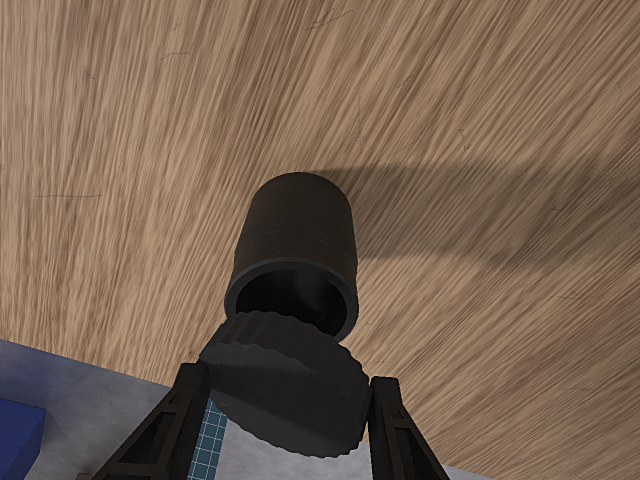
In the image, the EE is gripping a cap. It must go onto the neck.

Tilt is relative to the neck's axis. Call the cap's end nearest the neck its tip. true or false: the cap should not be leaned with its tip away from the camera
false

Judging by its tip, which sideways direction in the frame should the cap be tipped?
Left

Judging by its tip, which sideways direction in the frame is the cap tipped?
Right

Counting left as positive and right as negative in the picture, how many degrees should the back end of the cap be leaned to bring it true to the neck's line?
-18°

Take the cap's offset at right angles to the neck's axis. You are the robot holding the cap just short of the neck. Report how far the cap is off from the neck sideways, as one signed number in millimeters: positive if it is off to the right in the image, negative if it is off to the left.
+1.3 mm

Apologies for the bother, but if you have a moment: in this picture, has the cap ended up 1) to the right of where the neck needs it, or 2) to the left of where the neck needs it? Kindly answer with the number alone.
1

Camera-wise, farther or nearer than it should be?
Farther

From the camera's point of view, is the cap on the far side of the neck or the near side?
The far side
